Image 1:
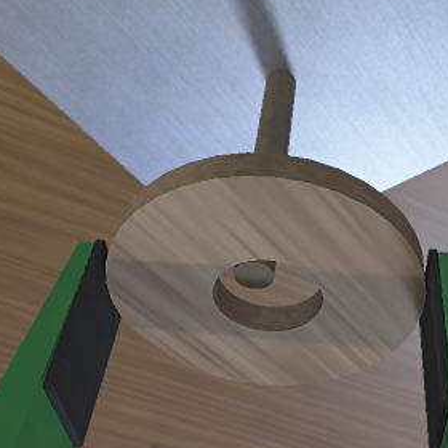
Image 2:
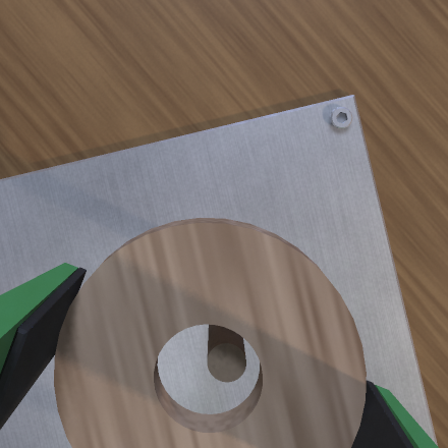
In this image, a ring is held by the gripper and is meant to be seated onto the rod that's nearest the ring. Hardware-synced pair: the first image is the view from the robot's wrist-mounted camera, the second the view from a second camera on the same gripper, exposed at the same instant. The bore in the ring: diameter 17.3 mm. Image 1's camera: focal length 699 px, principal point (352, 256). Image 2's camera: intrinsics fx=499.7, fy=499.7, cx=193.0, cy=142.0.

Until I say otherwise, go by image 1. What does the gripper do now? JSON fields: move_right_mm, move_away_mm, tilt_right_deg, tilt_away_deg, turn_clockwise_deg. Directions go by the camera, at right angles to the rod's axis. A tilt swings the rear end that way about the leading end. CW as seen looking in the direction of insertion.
{"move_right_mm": -2.7, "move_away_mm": 1.6, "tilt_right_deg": 0, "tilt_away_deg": 0, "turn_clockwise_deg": 0}
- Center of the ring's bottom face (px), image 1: (270, 272)
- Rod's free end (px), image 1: (253, 275)
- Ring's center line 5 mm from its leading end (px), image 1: (268, 296)
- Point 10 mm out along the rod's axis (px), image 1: (246, 324)
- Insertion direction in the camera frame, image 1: [0.01, -0.72, 0.69]
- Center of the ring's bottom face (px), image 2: (208, 363)
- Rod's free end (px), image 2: (226, 362)
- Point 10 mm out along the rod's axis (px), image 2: (228, 393)
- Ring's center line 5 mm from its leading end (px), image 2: (208, 377)
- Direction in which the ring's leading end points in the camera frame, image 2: [0.04, -0.01, 1.00]
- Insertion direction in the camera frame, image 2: [0.05, -0.02, 1.00]
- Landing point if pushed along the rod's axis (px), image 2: (208, 362)
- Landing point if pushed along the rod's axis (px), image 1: (271, 271)
